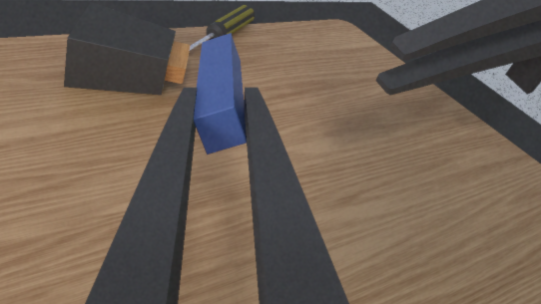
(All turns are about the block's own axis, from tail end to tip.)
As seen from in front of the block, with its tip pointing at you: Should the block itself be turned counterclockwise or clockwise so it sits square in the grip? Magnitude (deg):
19° counterclockwise
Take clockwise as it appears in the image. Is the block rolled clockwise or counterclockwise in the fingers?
counterclockwise
